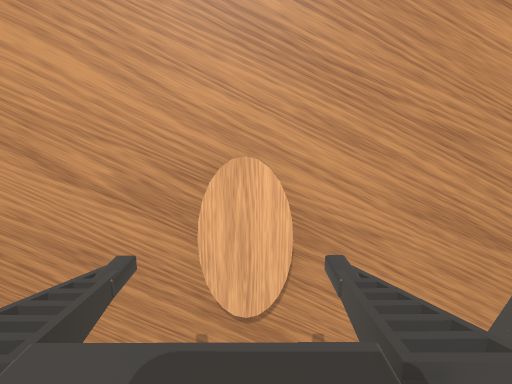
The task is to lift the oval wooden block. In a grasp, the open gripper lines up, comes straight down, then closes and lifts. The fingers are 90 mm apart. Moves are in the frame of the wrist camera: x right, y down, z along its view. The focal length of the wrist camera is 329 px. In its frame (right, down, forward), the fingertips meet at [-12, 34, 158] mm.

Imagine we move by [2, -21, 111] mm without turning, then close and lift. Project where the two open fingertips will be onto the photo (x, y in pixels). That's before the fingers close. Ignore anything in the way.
[188, 207] and [299, 207]

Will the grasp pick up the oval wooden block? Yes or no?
Yes

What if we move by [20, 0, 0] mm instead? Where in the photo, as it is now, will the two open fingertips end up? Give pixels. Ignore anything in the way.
[179, 262] and [366, 262]

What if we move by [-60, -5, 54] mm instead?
[73, 237] and [213, 237]
